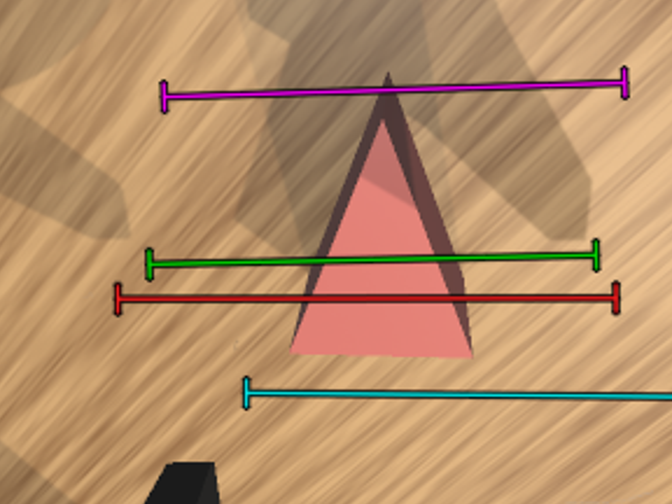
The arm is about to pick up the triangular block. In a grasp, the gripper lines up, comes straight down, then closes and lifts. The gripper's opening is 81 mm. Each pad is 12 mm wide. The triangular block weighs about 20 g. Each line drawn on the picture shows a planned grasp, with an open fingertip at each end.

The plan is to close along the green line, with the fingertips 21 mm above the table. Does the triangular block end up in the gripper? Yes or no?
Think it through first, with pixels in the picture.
Open fingertips: (149, 264) and (596, 255)
Way in: clear.
The fingers overlap it by 9 mm from their tips.
Width at the pads: 26 mm
Once gripped, the pads press on it about 20° from head-on.
Weight: about 20 g
Center of mass: (384, 245), 1 mm horizontally from the middle of where it's gripped
The pads can hold that.
Answer: Yes
